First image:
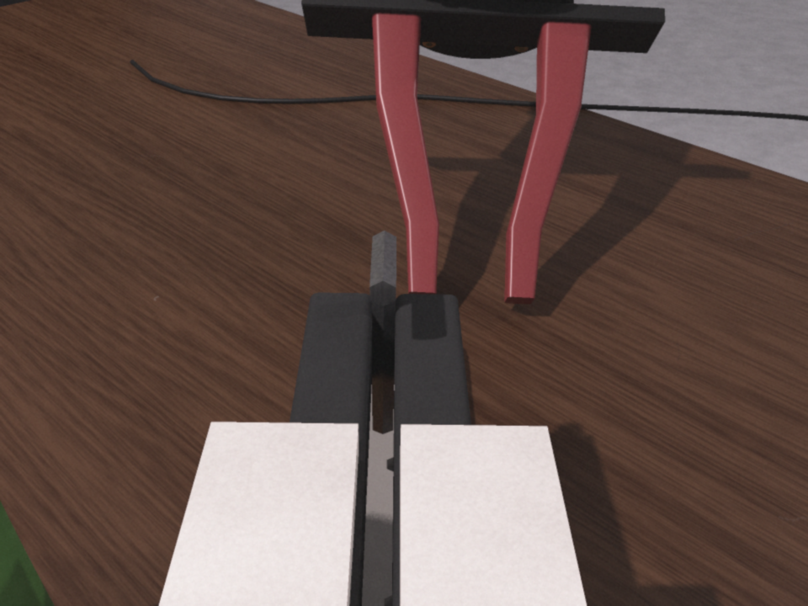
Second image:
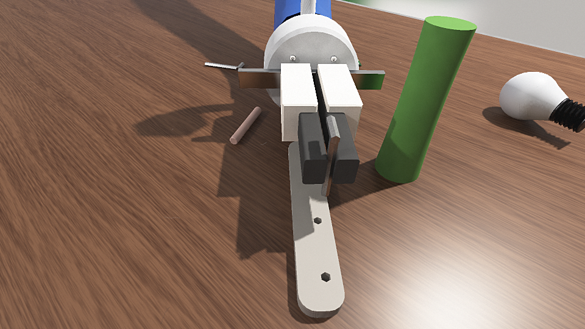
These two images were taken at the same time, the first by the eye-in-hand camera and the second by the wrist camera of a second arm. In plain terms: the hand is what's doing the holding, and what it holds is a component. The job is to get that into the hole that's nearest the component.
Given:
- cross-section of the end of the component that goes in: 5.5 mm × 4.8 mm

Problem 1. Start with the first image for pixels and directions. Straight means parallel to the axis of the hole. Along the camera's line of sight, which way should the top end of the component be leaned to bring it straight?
Toward the camera
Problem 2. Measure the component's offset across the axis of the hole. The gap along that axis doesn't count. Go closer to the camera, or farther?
Farther.
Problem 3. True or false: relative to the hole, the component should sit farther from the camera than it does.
True
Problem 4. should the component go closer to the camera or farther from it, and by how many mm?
farther from the camera, 6 mm
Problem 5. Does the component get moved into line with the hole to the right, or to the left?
right
